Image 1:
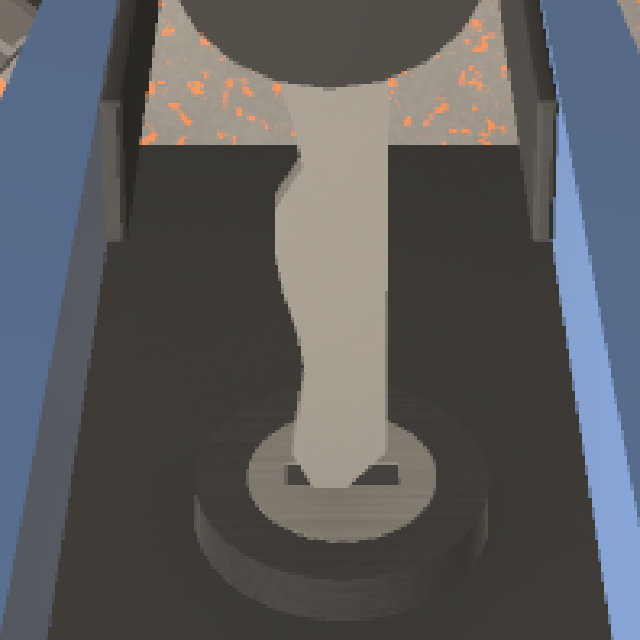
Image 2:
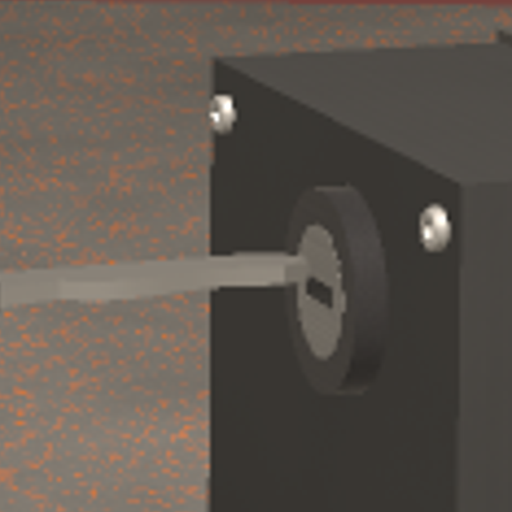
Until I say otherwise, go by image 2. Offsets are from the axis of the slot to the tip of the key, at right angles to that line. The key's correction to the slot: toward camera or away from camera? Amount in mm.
Away from camera, 1.5 mm.
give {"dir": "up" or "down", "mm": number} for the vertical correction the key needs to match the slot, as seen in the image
{"dir": "down", "mm": 2.5}
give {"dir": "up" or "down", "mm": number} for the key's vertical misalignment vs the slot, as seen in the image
{"dir": "up", "mm": 2.5}
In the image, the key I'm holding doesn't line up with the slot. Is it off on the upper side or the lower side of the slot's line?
upper
